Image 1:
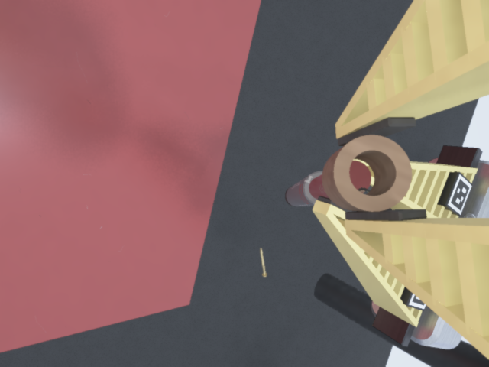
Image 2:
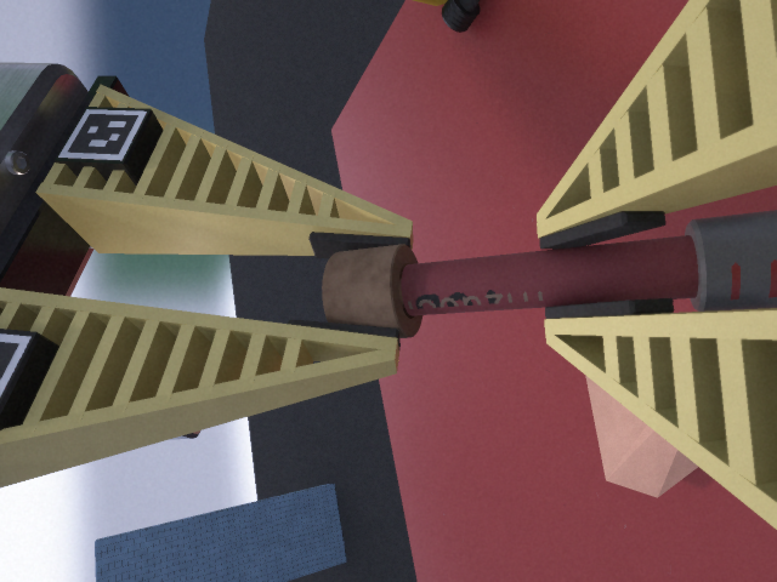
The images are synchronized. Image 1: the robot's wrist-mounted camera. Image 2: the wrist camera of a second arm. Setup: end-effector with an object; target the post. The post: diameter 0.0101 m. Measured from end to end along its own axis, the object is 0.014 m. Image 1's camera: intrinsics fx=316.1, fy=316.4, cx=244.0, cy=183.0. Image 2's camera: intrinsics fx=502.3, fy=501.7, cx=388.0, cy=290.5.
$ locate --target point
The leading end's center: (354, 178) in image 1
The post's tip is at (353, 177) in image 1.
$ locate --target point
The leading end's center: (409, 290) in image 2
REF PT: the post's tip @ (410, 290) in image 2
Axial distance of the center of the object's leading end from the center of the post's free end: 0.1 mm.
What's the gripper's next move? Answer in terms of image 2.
It's lined up and straight, so push it straight on.
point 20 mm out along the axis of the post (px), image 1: (380, 169)
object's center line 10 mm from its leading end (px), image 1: (366, 174)
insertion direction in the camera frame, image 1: [0.05, 0.08, 1.00]
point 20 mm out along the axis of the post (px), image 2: (322, 297)
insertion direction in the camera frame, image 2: [0.92, -0.08, -0.38]
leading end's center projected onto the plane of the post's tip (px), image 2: (410, 290)
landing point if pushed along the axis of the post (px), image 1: (354, 178)
